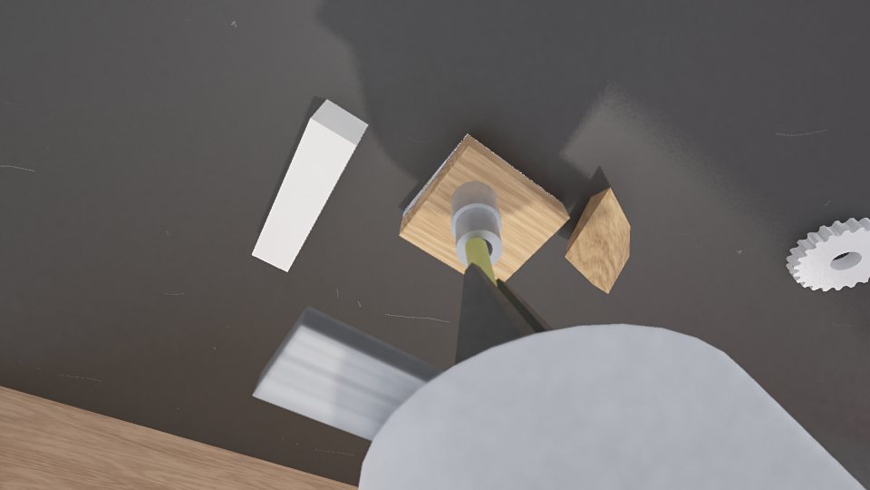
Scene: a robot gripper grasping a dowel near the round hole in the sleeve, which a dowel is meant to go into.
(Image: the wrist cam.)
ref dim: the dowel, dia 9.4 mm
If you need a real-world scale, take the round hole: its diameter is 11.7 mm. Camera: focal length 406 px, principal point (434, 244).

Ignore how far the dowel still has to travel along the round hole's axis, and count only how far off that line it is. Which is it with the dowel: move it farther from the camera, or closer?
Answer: Move it farther from the camera, 3.6 mm.
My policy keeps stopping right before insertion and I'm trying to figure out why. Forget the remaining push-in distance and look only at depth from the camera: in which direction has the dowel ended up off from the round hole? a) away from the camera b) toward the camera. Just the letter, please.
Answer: b
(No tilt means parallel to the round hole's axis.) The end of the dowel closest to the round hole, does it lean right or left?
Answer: It leans left.
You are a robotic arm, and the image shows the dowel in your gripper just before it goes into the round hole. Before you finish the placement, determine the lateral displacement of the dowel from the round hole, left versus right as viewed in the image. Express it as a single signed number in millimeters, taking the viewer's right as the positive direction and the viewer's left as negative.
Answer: -1.4 mm
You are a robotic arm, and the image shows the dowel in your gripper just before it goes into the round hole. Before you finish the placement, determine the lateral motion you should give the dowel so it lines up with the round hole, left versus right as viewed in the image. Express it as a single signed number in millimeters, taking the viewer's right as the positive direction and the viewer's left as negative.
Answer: +1.4 mm
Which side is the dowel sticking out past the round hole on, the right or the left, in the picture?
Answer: left
